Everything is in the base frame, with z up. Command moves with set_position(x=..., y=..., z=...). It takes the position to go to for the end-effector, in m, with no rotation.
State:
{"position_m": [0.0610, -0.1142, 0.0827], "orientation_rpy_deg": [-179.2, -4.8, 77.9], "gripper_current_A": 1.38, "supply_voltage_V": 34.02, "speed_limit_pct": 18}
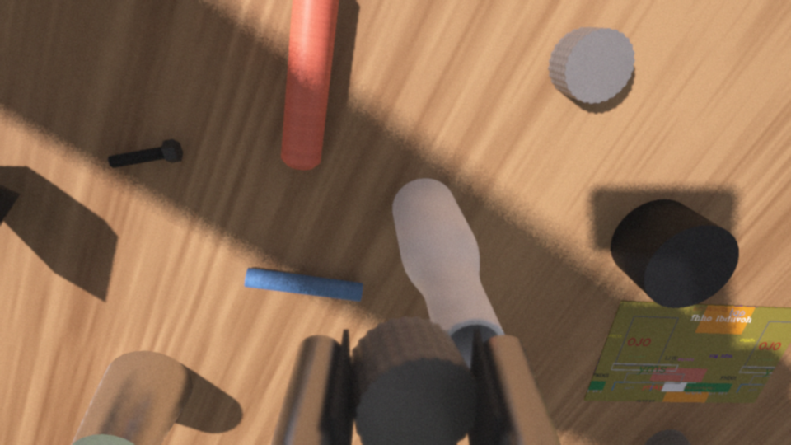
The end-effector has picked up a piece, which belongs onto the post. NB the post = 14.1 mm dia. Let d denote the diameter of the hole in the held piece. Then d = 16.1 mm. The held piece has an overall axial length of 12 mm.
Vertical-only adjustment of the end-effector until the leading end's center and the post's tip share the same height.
set_position(x=0.0610, y=-0.1142, z=0.0749)
